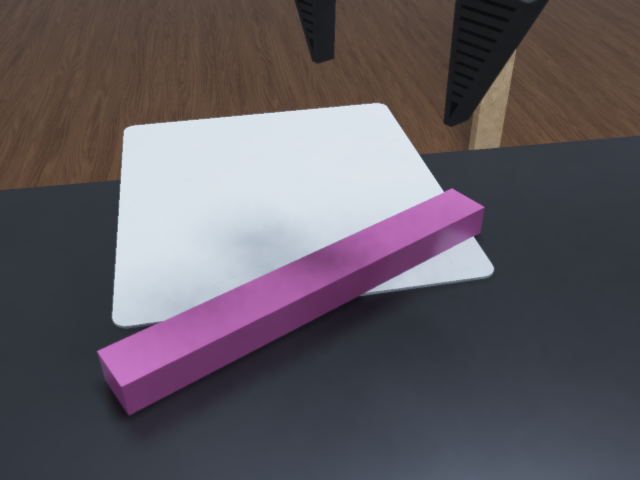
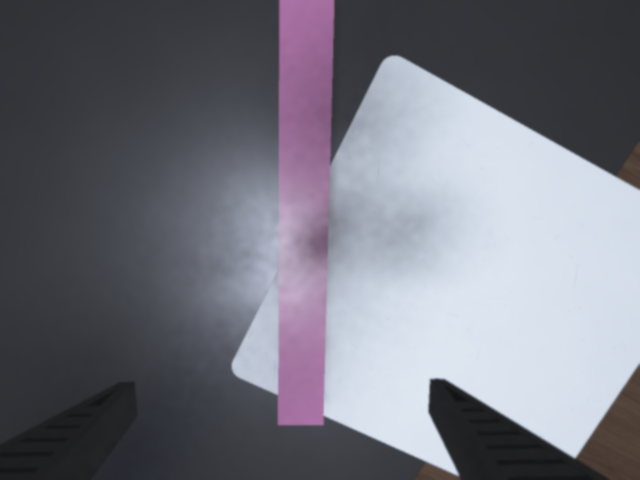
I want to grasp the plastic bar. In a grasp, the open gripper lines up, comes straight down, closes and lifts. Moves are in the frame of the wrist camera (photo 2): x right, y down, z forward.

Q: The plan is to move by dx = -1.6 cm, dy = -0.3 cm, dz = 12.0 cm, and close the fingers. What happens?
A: It's held firmly, and lifts cleanly.

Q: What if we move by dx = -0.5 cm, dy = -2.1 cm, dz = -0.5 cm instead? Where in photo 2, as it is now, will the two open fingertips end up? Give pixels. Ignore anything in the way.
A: [113, 340] and [418, 337]

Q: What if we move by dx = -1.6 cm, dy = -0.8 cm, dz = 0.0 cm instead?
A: [88, 374] and [381, 370]

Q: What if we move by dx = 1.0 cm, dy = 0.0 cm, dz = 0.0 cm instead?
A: [164, 399] and [456, 395]

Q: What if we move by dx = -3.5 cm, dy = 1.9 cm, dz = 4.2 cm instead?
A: [107, 399] and [325, 396]

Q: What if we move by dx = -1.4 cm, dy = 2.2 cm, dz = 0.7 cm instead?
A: [107, 451] and [383, 447]

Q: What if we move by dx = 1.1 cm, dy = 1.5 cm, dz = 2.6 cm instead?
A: [194, 406] and [435, 403]
